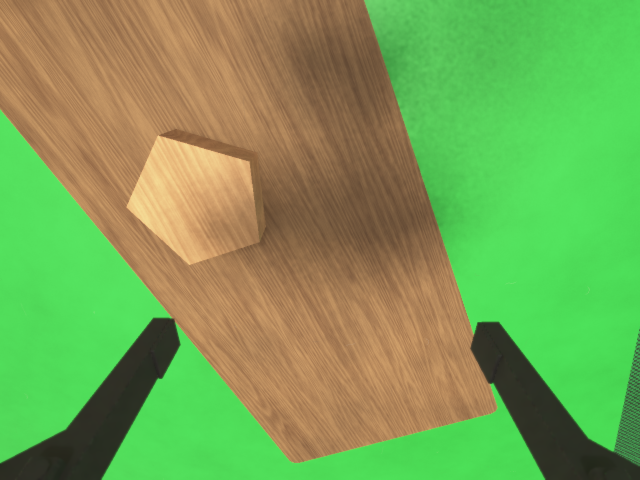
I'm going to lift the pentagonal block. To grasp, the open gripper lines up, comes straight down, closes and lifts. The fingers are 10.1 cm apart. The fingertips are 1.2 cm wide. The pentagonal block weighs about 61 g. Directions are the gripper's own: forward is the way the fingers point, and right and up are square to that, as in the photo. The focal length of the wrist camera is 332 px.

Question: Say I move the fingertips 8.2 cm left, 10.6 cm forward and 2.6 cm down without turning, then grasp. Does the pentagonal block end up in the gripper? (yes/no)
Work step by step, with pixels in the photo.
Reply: Open fingertips: [127, 249] and [277, 250]
Their height above the table: 1.3 cm
Way in: clear.
The fingers overlap it by 1.1 cm from their tips.
They meet a corner or a slope.
That's too steep for friction to hold.
Answer: no

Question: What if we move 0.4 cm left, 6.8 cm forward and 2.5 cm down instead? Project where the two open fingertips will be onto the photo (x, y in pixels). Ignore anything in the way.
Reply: [227, 281] and [407, 283]

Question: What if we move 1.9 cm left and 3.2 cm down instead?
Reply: [146, 394] and [406, 398]
